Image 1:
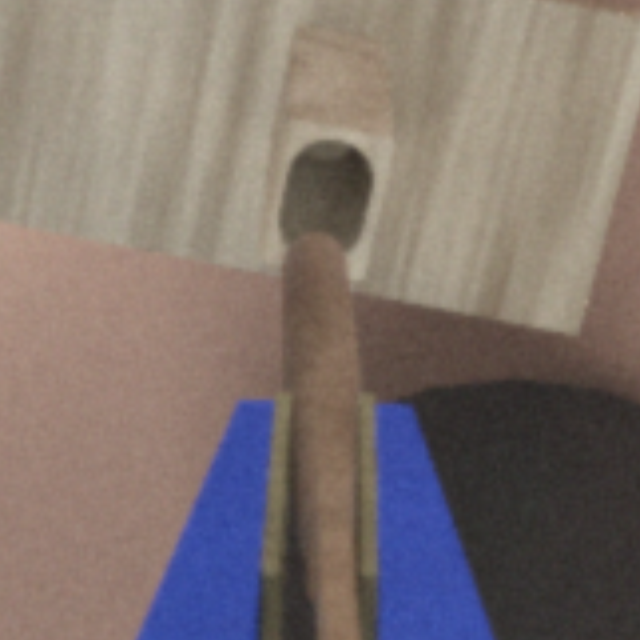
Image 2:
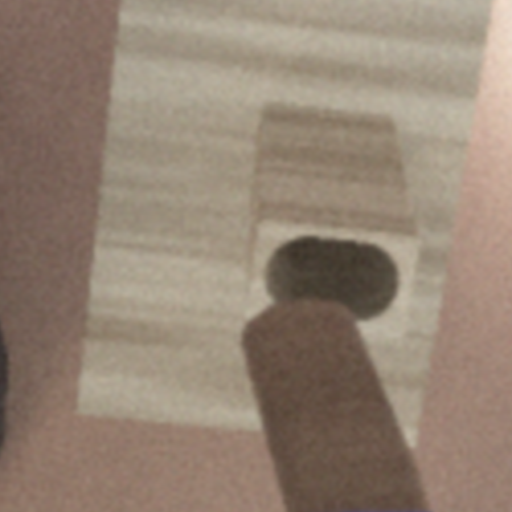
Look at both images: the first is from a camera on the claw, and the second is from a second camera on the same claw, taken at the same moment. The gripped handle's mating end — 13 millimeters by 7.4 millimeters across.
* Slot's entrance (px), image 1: [325, 201]
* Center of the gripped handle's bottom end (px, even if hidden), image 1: [314, 277]
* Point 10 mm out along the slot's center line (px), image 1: [325, 234]
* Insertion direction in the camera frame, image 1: [-0.01, -0.22, 0.97]
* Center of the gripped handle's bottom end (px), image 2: [292, 318]
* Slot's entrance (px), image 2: [332, 279]
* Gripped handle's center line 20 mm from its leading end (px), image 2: [324, 410]
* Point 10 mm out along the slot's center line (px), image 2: [335, 317]
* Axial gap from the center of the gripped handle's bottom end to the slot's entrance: 11.7 mm
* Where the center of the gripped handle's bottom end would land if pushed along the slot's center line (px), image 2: [292, 273]
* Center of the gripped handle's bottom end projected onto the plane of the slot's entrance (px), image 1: [315, 236]
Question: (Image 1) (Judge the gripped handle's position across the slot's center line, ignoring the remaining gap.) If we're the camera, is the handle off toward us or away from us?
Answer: away from us
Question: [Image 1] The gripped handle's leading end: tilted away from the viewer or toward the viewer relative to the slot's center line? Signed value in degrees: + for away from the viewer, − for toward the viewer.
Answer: +9
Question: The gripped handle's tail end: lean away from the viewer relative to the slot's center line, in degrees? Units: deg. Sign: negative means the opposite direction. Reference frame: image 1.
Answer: -9
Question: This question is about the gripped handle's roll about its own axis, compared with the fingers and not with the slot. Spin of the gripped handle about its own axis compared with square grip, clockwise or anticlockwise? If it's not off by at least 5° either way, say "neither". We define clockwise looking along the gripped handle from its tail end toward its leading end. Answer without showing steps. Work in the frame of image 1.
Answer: neither
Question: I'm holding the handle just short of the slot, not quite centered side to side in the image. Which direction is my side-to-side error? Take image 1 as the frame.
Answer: Leftward.
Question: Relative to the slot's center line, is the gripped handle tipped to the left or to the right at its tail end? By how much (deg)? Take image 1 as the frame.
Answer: Right, 1°
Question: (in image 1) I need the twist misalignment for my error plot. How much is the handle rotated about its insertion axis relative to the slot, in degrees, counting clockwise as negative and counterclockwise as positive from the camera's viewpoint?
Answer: 12°
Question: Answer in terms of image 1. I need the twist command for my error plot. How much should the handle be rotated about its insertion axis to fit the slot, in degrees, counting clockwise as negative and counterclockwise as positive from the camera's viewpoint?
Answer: -12°
